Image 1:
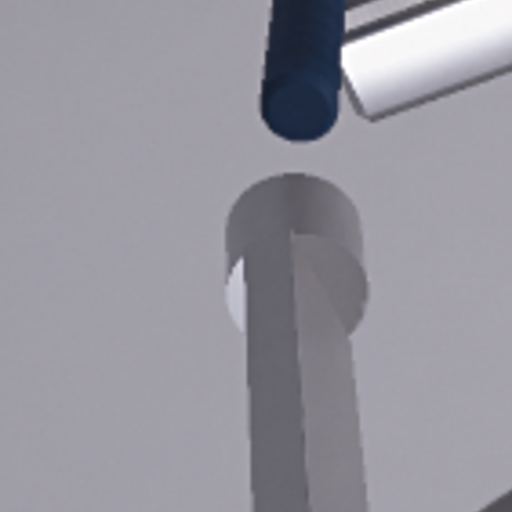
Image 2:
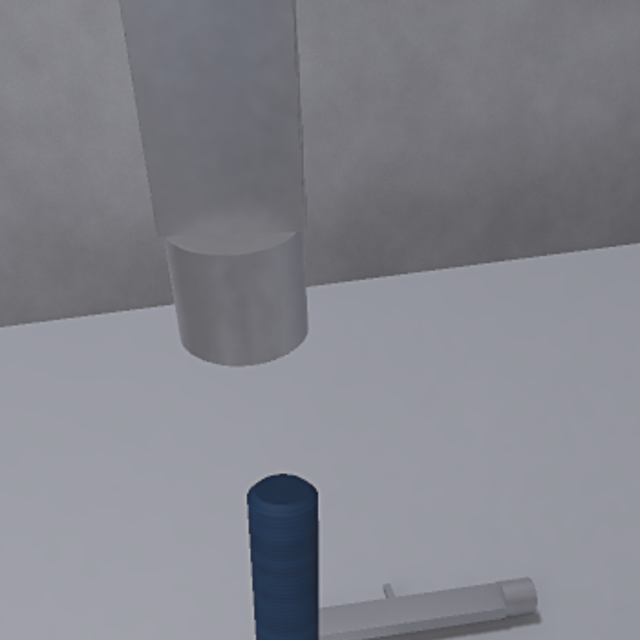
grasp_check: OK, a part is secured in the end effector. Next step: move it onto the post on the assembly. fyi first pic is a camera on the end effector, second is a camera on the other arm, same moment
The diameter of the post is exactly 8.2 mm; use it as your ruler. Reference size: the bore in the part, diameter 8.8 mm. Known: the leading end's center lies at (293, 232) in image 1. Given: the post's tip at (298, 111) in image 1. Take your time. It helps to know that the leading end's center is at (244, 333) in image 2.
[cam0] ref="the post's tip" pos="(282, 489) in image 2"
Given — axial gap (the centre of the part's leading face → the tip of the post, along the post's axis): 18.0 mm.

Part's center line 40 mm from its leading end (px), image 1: (311, 483)
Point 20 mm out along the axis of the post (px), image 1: (289, 209)
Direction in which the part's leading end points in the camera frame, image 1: [-0.09, -0.67, 0.74]
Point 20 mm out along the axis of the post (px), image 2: (276, 319)
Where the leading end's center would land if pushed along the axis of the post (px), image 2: (253, 483)
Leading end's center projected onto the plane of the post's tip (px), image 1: (301, 142)
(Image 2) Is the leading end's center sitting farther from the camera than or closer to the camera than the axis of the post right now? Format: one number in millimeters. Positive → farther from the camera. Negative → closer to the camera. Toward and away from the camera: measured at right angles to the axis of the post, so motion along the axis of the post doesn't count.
1
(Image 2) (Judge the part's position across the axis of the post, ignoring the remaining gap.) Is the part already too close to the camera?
No
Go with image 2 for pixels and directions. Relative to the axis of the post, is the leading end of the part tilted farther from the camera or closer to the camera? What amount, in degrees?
Farther, 4 degrees
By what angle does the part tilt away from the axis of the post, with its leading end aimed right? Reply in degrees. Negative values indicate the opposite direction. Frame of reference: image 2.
2
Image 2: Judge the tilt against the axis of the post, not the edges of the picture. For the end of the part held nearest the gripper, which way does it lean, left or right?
left
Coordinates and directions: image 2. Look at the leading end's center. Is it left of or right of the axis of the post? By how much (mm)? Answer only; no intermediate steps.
Left, 3 mm
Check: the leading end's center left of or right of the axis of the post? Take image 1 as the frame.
Right
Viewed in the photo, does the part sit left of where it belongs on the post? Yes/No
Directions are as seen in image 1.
No
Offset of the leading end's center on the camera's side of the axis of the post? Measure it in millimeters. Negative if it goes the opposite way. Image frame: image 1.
-4
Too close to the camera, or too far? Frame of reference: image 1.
Too far.
